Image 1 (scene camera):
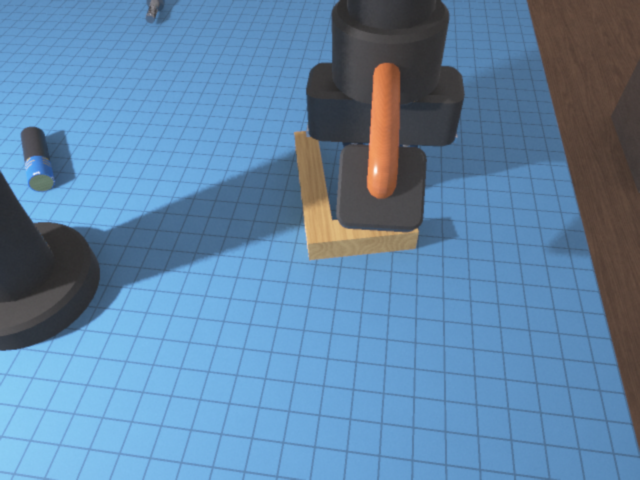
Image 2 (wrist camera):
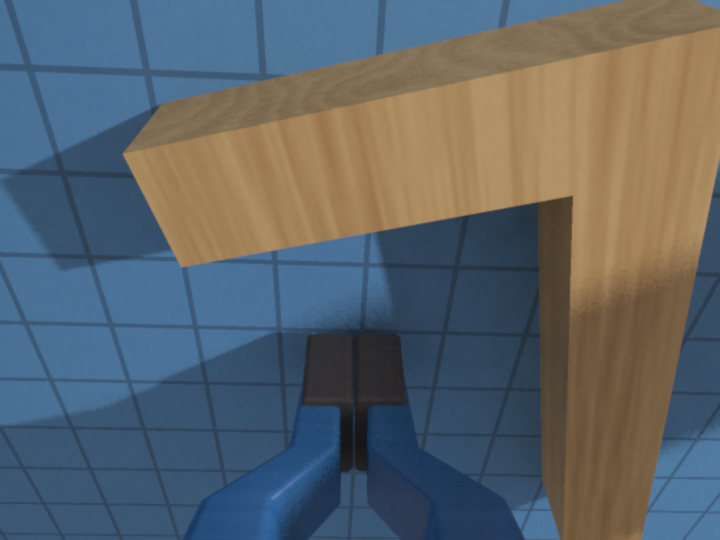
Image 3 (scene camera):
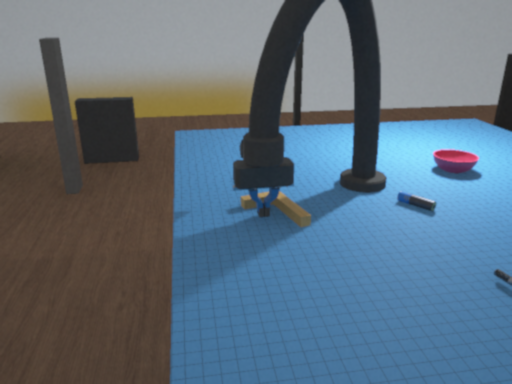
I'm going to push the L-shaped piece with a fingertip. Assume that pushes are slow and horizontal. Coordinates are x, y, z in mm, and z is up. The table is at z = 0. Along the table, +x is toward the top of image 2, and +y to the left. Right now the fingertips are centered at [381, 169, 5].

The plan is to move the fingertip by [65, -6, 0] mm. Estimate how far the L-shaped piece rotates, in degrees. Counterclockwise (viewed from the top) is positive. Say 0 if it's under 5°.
-20

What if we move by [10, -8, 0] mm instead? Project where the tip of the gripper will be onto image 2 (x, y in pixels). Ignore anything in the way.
[392, 334]
